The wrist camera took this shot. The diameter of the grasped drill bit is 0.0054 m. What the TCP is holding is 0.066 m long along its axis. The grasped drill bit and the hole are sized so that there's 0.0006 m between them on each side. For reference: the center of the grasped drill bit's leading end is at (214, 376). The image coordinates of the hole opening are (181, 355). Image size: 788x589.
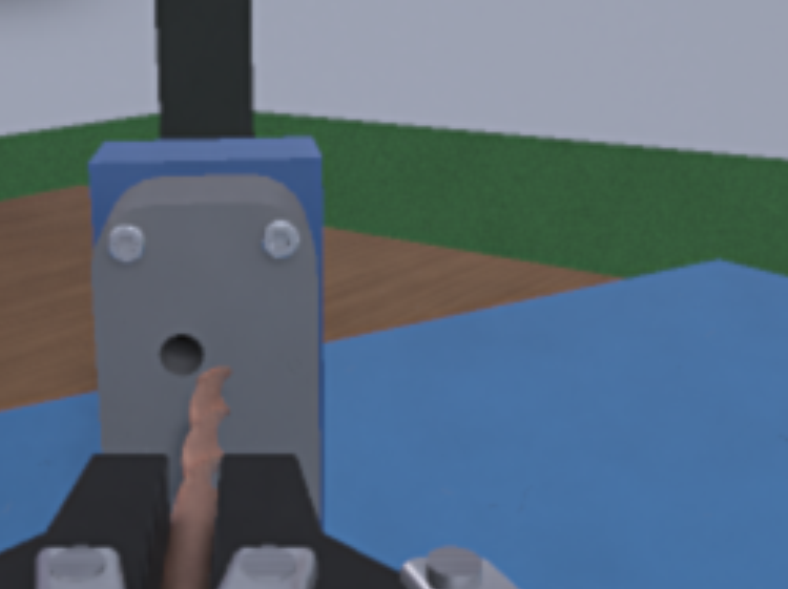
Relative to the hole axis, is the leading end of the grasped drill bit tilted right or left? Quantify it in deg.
right, 1°

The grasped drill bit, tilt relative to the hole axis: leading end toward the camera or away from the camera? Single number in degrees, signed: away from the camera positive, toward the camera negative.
-2
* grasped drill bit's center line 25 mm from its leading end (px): (204, 456)
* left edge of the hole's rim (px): (159, 353)
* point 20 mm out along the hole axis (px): (175, 404)
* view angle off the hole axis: 19°
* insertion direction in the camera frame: [-0.03, -0.24, 0.97]
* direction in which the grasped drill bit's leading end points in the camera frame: [0.00, -0.27, 0.96]
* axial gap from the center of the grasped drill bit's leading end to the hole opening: 10 mm
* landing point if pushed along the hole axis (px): (215, 353)
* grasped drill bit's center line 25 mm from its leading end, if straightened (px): (210, 449)
